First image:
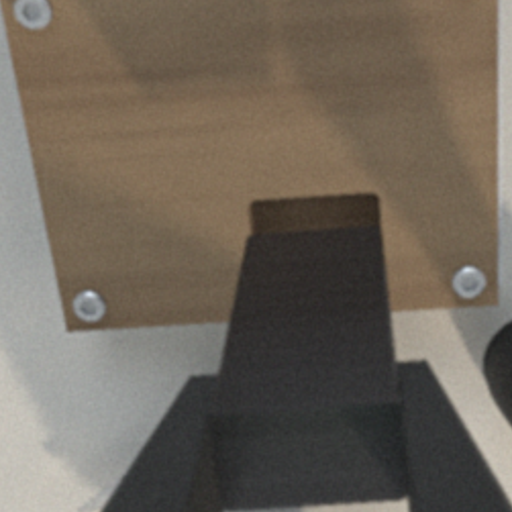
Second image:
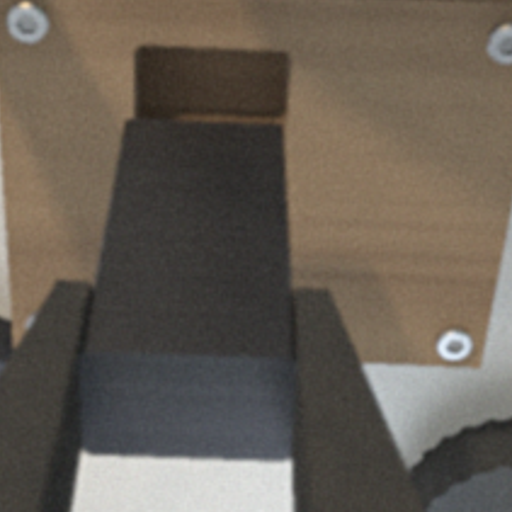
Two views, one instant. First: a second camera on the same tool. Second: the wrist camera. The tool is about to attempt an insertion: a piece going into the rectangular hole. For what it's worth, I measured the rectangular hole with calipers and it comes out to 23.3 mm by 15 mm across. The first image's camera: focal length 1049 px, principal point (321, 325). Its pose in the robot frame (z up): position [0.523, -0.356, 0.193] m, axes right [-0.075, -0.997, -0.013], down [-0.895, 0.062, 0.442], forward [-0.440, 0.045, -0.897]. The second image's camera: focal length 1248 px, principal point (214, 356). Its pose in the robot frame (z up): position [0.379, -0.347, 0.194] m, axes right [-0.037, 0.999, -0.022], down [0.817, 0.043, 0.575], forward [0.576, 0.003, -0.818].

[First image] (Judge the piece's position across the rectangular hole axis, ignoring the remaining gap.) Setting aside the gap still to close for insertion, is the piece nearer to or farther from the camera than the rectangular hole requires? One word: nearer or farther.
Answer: nearer
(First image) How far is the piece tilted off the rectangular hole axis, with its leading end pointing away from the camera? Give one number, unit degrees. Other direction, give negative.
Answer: 0
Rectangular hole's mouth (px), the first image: (316, 236)
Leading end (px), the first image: (317, 268)
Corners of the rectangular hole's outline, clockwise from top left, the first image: (246, 200), (379, 191), (384, 270), (255, 278)
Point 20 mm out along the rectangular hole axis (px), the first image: (314, 281)
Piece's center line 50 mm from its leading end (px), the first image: (310, 435)
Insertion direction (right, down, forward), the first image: [0.01, -0.44, 0.90]
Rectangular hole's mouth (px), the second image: (211, 95)
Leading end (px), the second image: (203, 165)
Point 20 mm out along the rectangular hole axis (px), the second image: (207, 155)
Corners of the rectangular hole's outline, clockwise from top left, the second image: (133, 44), (292, 51), (285, 145), (133, 138)
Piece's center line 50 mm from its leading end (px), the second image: (189, 379)
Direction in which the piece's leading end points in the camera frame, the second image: [0.02, -0.58, 0.82]
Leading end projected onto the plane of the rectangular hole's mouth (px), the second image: (207, 107)
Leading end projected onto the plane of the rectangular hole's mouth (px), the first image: (318, 225)
